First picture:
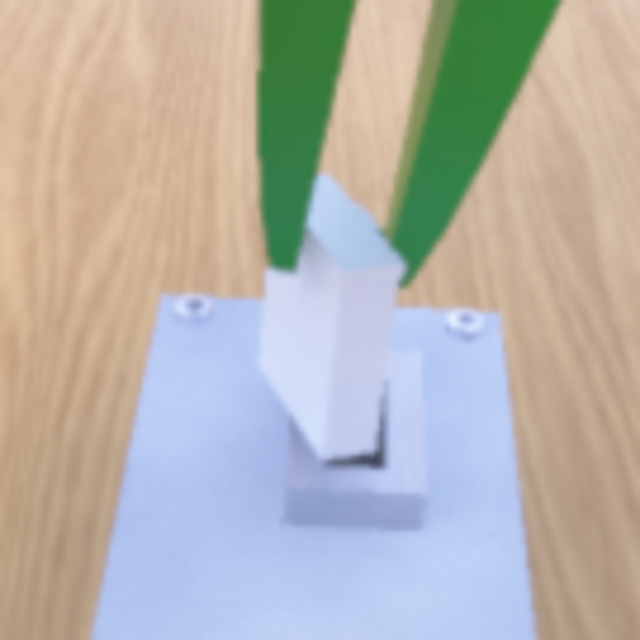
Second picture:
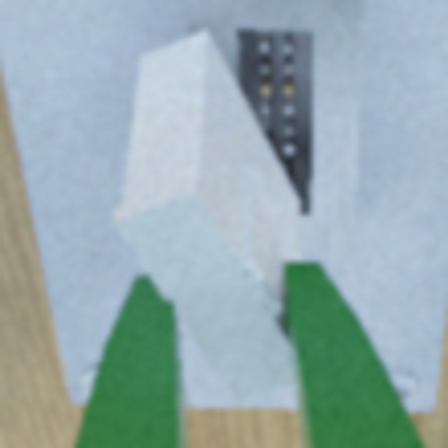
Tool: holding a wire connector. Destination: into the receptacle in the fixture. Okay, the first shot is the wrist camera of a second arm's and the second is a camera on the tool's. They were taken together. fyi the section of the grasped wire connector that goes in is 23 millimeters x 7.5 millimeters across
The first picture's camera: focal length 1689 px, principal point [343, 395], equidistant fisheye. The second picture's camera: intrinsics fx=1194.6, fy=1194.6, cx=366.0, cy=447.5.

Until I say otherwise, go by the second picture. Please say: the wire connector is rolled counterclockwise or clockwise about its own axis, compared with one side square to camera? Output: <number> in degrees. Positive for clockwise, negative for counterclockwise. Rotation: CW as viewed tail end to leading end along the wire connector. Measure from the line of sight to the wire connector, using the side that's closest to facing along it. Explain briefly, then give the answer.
Across its leading end, its midline runs from [193, 143] to [256, 119]
Square to the camera, that would run from [189, 128] to [259, 133]
So it's rolled about 28° counterclockwise
Answer: -28
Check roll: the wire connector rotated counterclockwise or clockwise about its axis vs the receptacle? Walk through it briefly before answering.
Across its leading end, its midline runs from [193, 143] to [256, 119]
Matched to the receptacle, that would run from [189, 131] to [259, 131]
So it's rolled about 24° counterclockwise
Answer: Counterclockwise
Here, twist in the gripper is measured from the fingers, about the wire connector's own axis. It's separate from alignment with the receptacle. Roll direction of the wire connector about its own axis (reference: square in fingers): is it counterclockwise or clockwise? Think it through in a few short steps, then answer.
Across its leading end, its midline runs from [193, 143] to [256, 119]
Square in the fingers, that would run from [189, 132] to [259, 130]
So it's rolled about 22° counterclockwise
Answer: Counterclockwise
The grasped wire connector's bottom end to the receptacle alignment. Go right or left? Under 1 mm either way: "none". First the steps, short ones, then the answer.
Leading end at [224, 131], receptacle at [277, 128]
Gap along the axis ≈ 0.7 mm
Pushed straight in, it lands at [225, 127]
Its miss has a component of 51.9 px left
Scale that way ≈ 9.23 px/mm
Offset = 51.9 / 9.23 = 5.6 mm
Answer: Right
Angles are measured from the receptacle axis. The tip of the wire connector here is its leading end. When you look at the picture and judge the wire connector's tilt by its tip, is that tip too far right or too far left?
The tip is too far left.
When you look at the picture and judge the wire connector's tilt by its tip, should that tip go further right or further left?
The tip should go further right.
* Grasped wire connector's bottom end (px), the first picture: [315, 408]
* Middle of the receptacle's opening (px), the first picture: [357, 415]
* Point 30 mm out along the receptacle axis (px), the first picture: [371, 216]
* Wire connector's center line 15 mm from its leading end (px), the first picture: [325, 312]
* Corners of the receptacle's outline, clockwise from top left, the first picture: [329, 365], [386, 368], [387, 469], [325, 465]
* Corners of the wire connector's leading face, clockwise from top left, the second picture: [141, 55], [207, 28], [298, 199], [239, 220]
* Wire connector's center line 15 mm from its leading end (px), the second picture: [221, 216]
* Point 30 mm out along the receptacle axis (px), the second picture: [265, 315]
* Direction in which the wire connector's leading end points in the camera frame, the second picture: [-0.06, -0.75, 0.66]
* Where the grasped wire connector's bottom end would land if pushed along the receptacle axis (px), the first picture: [314, 413]
